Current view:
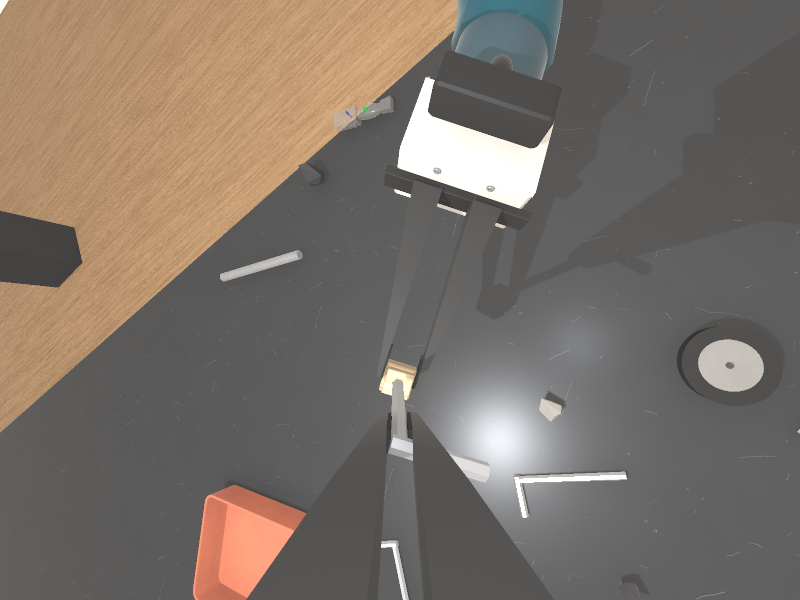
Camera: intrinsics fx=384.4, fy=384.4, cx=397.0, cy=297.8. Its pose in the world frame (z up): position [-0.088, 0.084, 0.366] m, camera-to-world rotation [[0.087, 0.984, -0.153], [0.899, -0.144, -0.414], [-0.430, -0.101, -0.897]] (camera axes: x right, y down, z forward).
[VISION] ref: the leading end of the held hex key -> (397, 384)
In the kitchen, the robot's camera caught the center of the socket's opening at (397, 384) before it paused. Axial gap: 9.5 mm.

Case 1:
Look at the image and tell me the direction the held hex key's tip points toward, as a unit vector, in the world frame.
[-0.16, -0.42, -0.89]

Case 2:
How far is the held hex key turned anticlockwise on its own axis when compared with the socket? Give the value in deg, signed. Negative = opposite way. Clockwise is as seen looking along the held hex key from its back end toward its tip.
0

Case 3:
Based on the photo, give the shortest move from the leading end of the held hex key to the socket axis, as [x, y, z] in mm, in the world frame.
[2.0, -0.3, -0.3]

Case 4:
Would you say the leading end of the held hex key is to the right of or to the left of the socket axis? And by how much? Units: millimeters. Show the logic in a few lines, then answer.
Tip at (397, 384), socket at (397, 384)
Gap along the axis ≈ 9.5 mm
Pushed straight in, it lands at (397, 380)
Its miss has a component of 0.1 px to the left
Scale that way ≈ 1.78 px/mm
Offset = 0.1 / 1.78 = 0.1 mm
=> Left, 0.1 mm

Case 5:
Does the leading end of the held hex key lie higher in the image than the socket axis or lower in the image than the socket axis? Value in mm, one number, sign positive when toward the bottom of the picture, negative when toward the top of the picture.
-2.0

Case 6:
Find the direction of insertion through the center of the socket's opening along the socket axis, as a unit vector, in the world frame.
[-0.17, -0.41, -0.90]

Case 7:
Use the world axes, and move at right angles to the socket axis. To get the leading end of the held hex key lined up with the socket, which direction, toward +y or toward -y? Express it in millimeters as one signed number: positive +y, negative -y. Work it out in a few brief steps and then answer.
Move to the right ≈ 0.1 mm, along [0.09, 0.90, -0.43]
Move toward the bottom of the picture ≈ 2.0 mm, along [0.98, -0.15, -0.11]
y: 0.1 × 0.9 + 2.0 × -0.15 = -0.2 mm
=> -0.2

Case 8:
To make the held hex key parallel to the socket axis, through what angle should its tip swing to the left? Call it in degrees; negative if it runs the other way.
0
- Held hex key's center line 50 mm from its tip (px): (398, 413)
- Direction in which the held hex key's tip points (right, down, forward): [-0.01, -0.01, 1.00]
